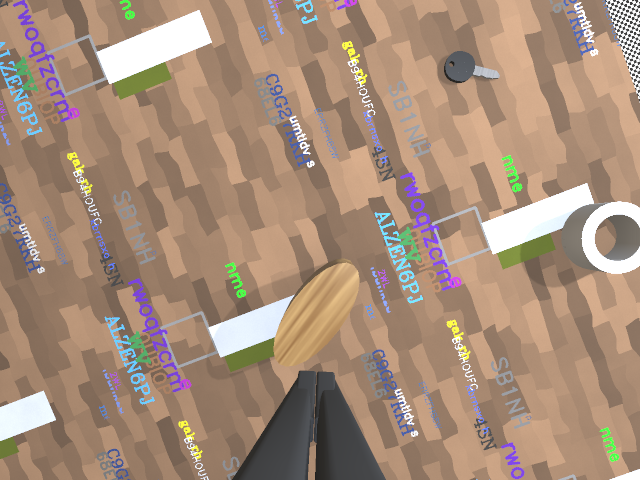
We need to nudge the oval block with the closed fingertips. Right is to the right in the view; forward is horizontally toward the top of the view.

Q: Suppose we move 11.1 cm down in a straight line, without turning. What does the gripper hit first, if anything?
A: The oval block
